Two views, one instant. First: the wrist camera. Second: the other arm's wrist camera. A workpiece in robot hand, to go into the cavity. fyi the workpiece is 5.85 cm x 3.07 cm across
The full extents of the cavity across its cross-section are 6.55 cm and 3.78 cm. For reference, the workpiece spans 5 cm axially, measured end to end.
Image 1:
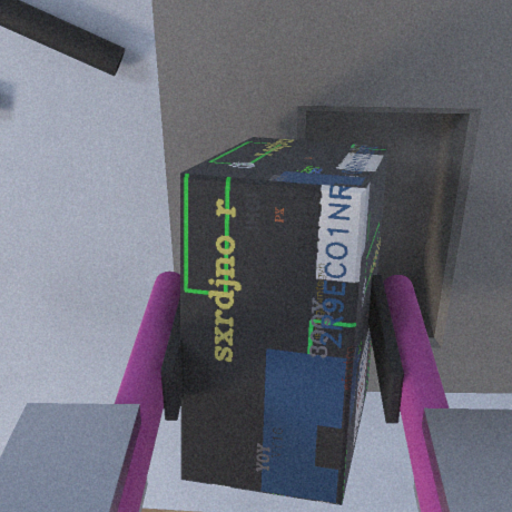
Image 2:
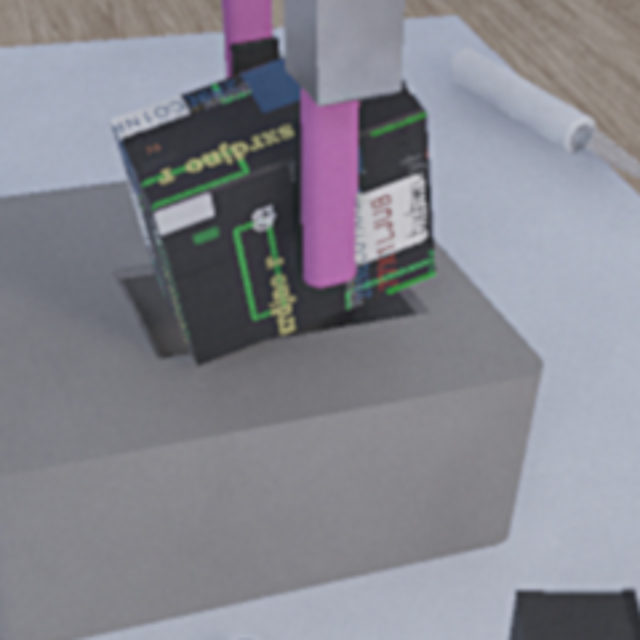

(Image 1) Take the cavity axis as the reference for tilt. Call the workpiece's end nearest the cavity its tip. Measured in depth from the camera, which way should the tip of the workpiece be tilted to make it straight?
Toward the camera

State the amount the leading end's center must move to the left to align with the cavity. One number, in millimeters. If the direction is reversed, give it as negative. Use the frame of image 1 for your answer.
-16.3

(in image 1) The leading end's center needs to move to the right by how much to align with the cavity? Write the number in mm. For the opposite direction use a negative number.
16.3

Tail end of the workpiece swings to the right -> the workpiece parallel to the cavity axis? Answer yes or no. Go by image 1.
yes

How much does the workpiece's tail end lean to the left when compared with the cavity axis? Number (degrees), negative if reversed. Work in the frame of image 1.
9

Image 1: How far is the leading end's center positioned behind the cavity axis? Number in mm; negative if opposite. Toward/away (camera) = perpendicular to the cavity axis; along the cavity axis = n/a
-3.1

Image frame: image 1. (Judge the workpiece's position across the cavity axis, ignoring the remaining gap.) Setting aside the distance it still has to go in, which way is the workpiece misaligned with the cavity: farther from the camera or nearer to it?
Nearer

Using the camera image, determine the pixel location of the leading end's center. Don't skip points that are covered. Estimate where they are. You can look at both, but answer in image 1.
(312, 265)

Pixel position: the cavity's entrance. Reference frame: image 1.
(377, 239)

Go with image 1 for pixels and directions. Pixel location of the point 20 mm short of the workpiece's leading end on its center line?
(296, 292)

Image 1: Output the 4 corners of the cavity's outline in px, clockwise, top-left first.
(306, 114), (471, 116), (435, 342), (299, 340)

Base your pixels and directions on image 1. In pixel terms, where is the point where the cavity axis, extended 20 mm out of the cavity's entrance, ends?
(385, 283)

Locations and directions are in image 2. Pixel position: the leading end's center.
(293, 278)

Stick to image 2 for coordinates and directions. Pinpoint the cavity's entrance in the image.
(268, 290)

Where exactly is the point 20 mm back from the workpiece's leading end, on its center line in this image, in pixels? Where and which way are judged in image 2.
(282, 217)

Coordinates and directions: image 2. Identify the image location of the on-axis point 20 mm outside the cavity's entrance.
(271, 219)

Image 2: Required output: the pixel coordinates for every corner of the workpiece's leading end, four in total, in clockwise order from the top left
(160, 279), (380, 196), (431, 276), (200, 365)

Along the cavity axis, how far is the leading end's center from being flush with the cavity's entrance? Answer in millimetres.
13.4 mm

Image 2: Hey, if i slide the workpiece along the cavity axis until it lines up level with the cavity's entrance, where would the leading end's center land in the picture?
(290, 326)

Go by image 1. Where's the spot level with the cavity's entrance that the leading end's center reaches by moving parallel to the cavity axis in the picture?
(311, 236)

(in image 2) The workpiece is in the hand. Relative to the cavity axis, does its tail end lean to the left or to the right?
left

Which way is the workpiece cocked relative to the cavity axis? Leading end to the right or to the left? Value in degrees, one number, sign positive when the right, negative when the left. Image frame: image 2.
9
